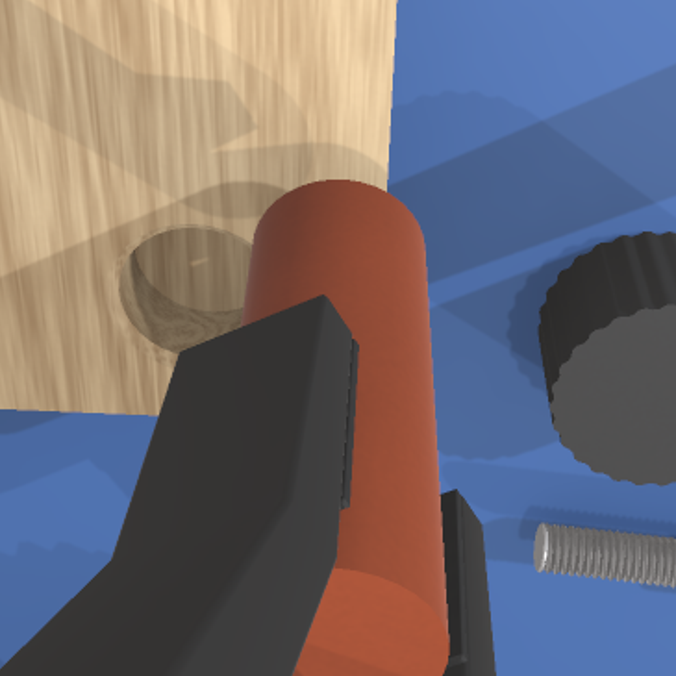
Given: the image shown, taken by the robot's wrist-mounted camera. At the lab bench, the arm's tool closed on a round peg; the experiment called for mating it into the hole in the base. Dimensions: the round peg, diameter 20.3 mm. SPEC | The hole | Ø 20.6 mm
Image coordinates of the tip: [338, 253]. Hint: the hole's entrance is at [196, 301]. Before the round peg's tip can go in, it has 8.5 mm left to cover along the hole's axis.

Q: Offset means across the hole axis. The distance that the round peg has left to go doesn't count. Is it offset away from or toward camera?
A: Toward
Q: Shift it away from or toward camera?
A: Away
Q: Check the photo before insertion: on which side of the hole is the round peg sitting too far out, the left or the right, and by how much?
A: The right, 16 mm
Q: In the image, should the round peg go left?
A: Yes
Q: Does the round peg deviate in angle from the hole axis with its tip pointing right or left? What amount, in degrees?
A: Left, 2 degrees
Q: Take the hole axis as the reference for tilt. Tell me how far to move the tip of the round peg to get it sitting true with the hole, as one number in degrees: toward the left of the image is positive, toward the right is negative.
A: -2°
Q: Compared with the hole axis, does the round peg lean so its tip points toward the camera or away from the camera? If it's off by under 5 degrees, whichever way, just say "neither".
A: neither
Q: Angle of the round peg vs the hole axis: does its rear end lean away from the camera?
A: Yes
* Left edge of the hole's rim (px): [116, 288]
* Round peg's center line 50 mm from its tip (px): [324, 593]
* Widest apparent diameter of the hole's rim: 160 px
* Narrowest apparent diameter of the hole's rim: 128 px
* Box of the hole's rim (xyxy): [116, 234, 275, 364]
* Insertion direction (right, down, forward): [0.01, -0.54, 0.84]
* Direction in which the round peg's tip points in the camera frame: [-0.01, -0.58, 0.82]
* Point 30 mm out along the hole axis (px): [157, 459]
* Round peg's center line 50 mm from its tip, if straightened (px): [311, 576]
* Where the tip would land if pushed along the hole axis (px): [342, 216]
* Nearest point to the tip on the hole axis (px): [186, 340]
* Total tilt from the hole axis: 3 degrees
